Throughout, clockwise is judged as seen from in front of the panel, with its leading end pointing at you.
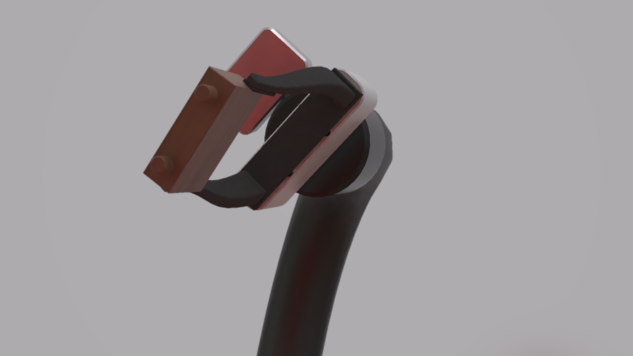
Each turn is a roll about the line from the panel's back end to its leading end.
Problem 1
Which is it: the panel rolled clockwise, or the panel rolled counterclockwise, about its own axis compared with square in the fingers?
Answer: counterclockwise

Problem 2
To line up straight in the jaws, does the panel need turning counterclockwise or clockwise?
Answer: clockwise
